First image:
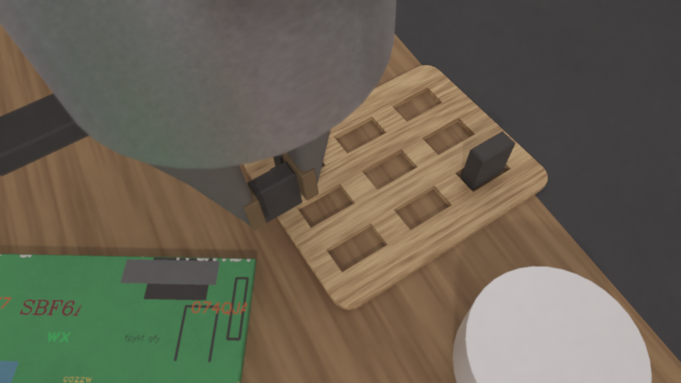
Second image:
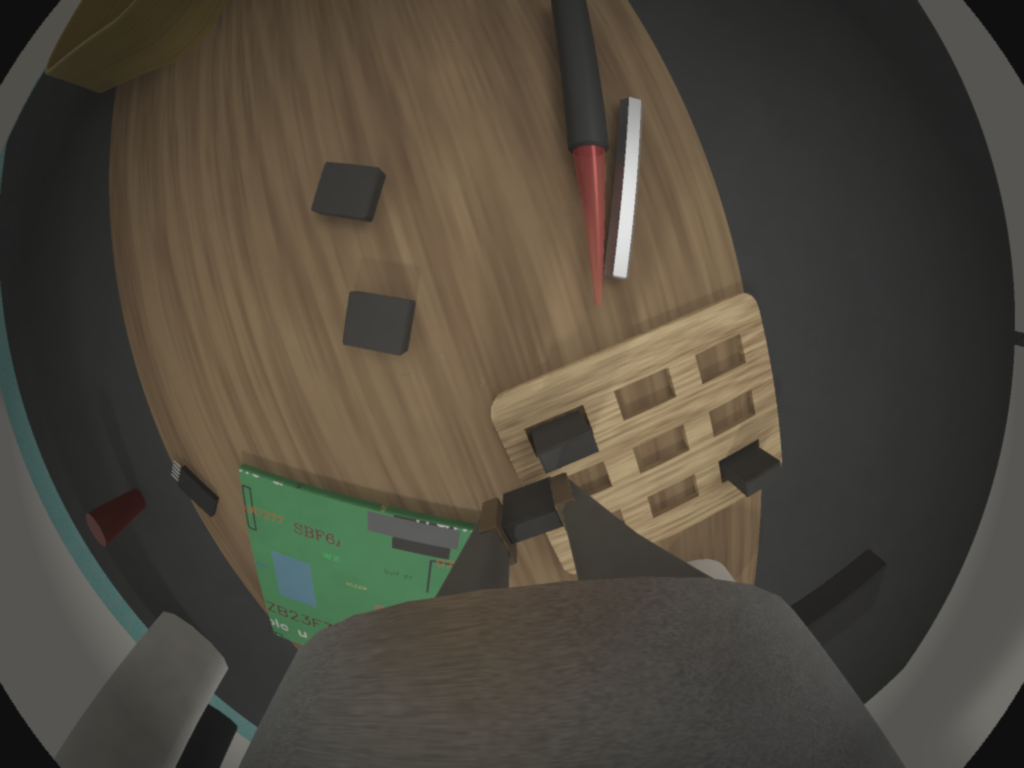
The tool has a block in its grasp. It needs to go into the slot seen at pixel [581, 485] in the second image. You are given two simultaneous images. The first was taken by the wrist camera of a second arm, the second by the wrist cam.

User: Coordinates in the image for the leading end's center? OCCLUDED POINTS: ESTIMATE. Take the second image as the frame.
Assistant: (530, 492)
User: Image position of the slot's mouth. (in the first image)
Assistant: (325, 205)
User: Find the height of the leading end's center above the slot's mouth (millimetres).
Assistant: 4.0 mm
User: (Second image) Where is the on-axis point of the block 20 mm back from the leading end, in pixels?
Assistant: (533, 524)
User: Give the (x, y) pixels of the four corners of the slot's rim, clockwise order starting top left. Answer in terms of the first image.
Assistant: (296, 207), (339, 183), (355, 202), (310, 228)
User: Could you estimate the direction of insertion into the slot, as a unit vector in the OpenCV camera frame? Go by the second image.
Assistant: [-0.03, -0.23, 0.97]
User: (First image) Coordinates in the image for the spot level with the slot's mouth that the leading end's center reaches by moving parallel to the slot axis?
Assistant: (280, 212)
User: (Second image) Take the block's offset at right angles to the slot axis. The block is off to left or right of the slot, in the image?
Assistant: Left
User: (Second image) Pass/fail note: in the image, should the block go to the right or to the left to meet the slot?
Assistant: To the right
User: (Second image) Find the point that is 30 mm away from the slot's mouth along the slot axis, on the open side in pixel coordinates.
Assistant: (600, 533)
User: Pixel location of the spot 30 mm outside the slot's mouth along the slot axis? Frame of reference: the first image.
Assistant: (322, 163)
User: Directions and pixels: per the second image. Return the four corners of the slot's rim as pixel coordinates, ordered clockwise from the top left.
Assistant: (548, 483), (603, 460), (612, 486), (559, 508)
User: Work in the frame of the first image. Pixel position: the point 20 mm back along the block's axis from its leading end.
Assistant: (271, 180)
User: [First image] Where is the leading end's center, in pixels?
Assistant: (279, 207)
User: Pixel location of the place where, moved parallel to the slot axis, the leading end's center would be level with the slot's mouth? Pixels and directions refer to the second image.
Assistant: (529, 487)
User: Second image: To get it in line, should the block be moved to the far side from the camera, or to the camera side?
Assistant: To the far side from the camera, 5.4 mm.
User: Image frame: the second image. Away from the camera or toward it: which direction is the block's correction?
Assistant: Away from the camera.
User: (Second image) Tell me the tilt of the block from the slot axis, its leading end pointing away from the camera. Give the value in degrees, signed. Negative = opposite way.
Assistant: 1.0
